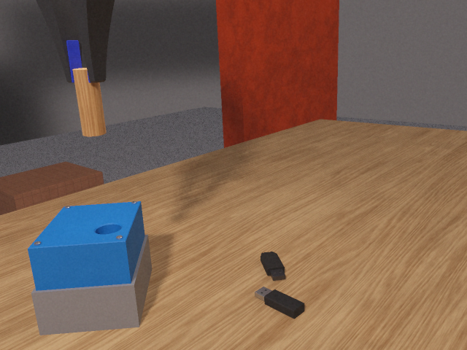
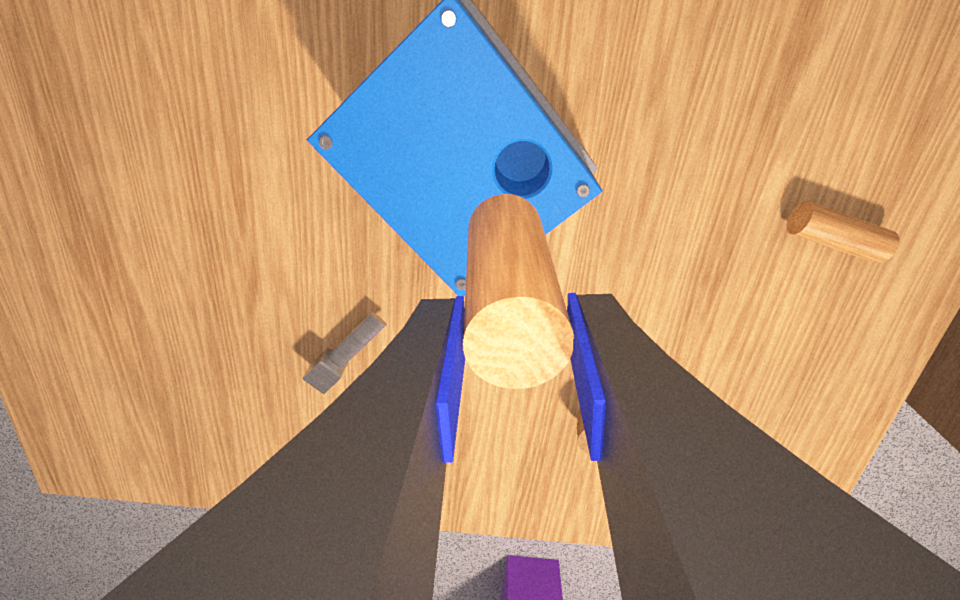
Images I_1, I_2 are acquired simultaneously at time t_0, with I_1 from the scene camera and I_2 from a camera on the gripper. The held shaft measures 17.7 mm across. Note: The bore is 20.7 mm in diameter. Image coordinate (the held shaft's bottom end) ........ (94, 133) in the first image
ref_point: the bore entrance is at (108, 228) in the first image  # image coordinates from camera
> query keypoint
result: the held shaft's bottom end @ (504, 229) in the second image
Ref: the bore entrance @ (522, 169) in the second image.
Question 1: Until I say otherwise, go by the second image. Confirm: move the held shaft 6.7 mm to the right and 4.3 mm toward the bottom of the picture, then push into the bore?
No. Swing the held shaft's back end 2° to the left, pivoting on its tip. Then make that move, and guide it straight in.
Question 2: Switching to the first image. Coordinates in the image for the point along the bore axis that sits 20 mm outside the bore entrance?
(105, 205)
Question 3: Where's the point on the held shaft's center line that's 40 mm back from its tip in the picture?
(87, 81)
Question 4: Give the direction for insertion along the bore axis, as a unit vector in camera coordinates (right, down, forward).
[0.05, 0.96, 0.28]
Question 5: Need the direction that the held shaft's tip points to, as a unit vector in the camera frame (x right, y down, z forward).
[0.04, 0.94, 0.33]
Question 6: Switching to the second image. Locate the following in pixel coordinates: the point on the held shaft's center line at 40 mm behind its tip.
(515, 315)
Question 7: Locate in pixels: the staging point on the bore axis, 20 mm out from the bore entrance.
(523, 184)
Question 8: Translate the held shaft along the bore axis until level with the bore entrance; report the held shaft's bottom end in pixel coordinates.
(504, 157)
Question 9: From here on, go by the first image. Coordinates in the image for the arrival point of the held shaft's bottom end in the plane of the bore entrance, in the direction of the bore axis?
(107, 224)
